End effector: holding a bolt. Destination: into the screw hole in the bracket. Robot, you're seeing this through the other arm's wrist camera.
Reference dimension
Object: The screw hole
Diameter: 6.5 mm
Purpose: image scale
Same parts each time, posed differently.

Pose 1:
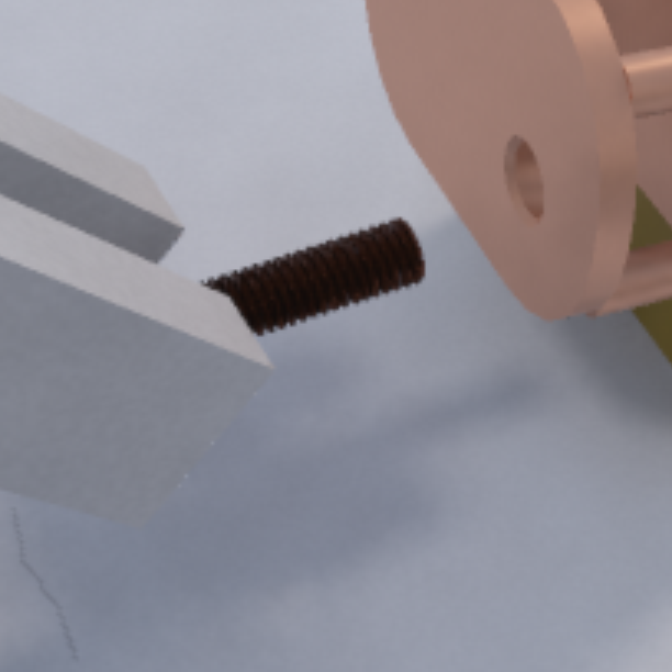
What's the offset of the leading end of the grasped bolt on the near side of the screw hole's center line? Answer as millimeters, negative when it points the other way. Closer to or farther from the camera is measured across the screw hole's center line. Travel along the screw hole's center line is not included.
-2.0
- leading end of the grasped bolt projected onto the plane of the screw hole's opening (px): [523, 224]

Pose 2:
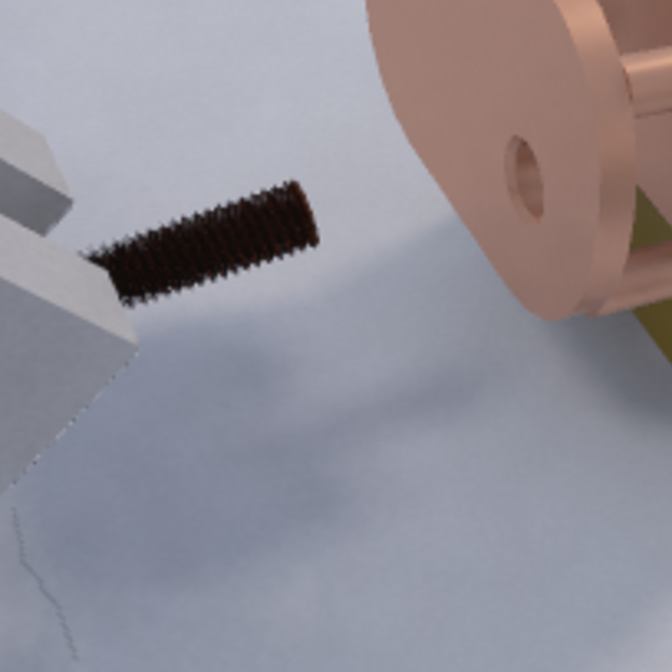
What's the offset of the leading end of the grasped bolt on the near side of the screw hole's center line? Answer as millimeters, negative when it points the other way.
0.9
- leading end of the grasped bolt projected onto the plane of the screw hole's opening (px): [524, 167]

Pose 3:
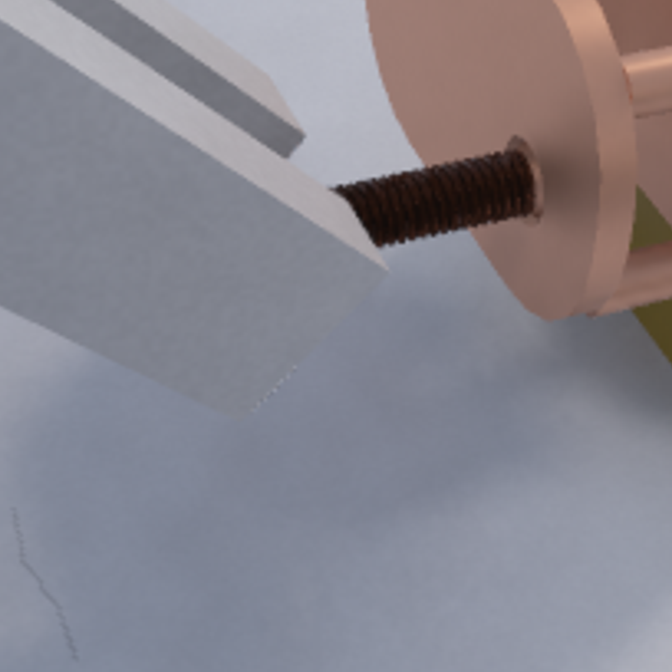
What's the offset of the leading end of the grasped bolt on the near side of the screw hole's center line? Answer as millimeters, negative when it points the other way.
0.0
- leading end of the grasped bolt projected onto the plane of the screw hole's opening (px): [523, 181]

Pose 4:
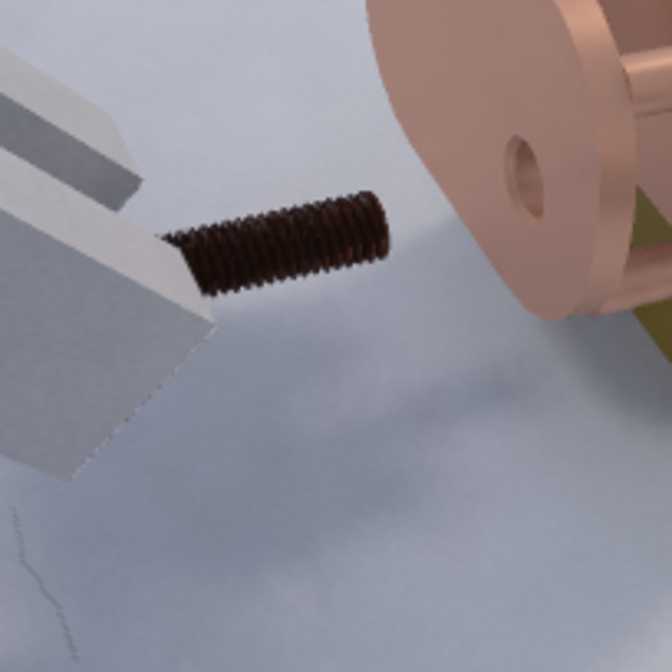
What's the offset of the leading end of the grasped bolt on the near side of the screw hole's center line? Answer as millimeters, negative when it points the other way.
1.1
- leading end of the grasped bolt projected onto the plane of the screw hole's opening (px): [530, 191]

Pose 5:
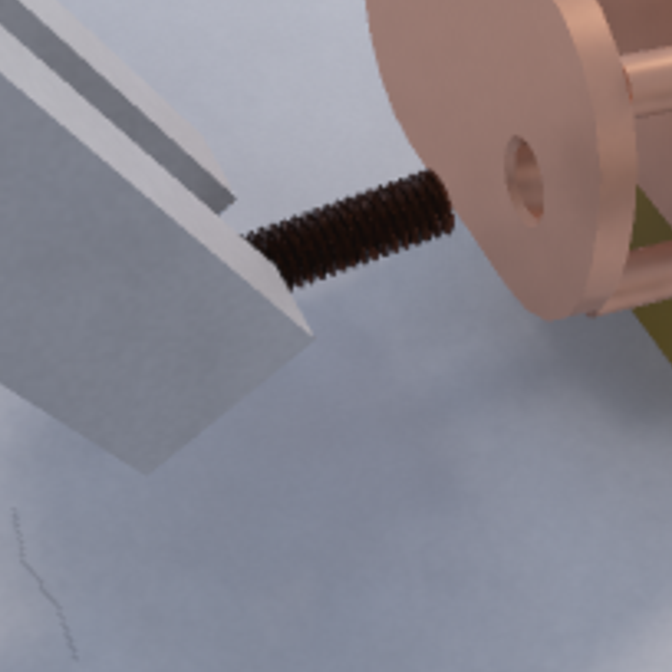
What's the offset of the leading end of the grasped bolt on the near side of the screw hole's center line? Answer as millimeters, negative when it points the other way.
0.0
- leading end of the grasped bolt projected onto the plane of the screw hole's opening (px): [523, 182]

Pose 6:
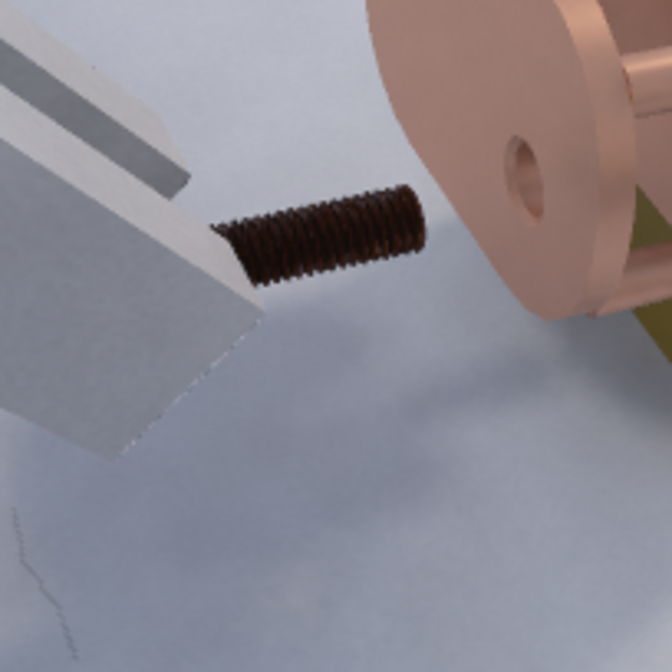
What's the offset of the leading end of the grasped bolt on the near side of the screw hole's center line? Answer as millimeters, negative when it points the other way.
-1.2
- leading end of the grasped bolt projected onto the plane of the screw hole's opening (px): [521, 194]

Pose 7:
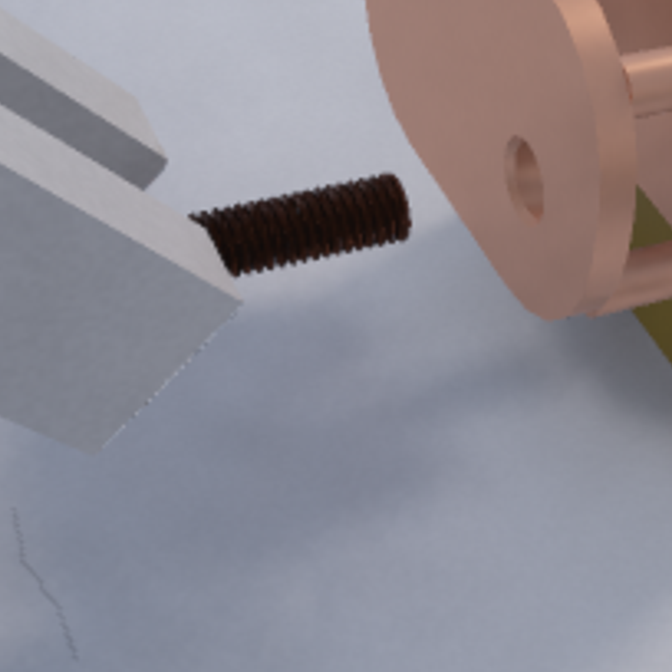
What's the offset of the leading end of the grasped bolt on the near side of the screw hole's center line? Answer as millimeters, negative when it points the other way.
-0.1
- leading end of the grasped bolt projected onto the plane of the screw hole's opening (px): [523, 179]

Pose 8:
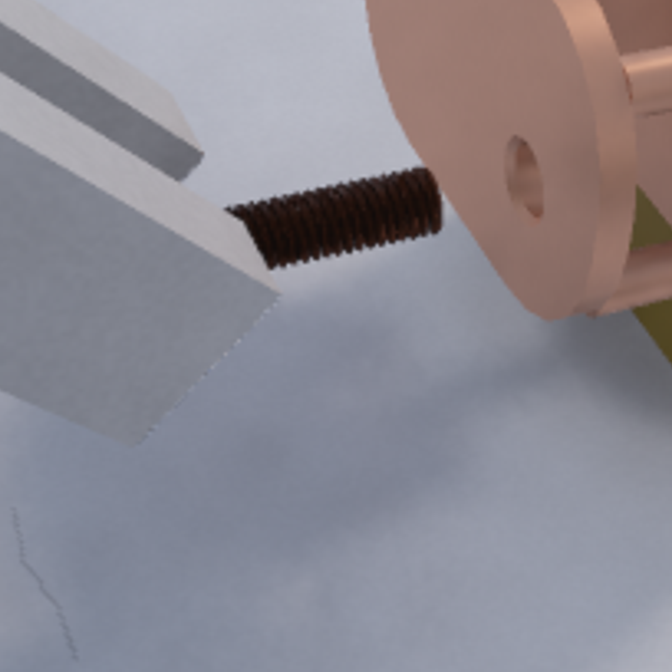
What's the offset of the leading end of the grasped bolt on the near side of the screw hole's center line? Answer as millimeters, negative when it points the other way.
-0.1
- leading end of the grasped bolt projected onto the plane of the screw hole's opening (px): [522, 180]
